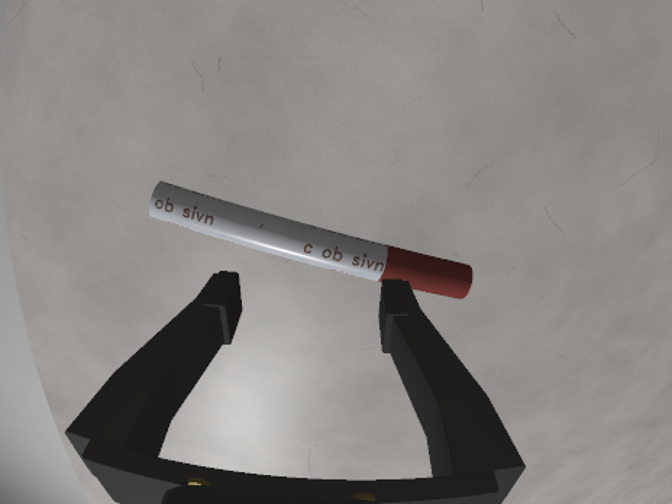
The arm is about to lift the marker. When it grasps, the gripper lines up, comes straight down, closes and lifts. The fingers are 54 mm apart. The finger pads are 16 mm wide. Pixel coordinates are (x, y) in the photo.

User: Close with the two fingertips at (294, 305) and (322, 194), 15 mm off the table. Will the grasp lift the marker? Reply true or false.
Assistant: false
